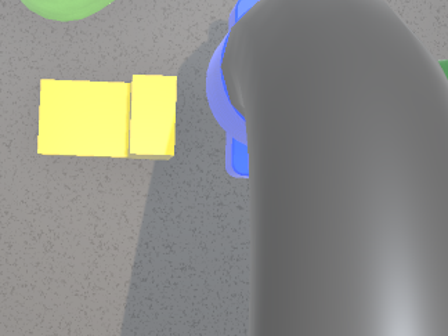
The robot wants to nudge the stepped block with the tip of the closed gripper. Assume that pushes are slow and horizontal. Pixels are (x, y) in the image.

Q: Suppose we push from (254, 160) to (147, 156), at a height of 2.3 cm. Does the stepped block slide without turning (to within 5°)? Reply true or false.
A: false
